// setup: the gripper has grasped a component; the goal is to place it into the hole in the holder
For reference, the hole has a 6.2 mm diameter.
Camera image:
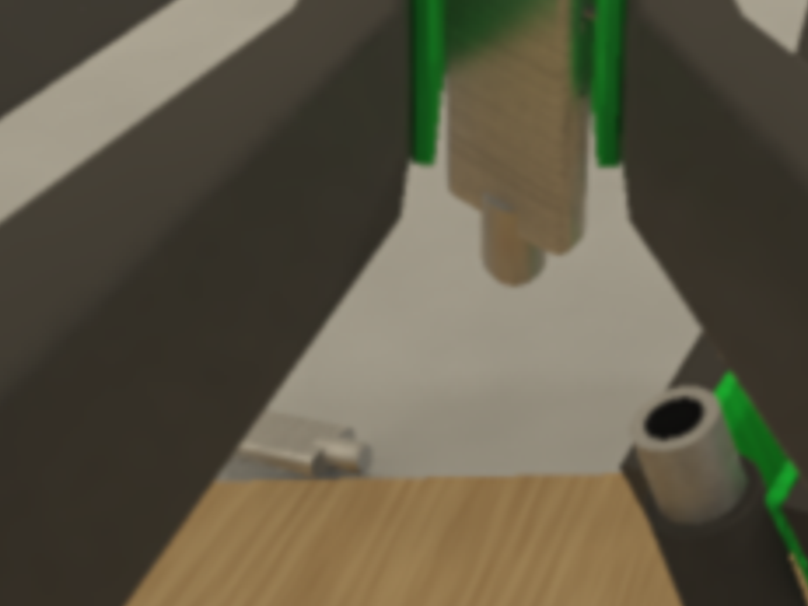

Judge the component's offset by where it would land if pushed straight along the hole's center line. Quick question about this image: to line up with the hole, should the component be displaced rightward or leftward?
It should be displaced rightward.

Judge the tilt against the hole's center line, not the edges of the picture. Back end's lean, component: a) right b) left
a

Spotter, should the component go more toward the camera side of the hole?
No

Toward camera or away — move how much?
3.6 mm away from the camera.

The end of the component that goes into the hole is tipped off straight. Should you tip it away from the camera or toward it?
toward
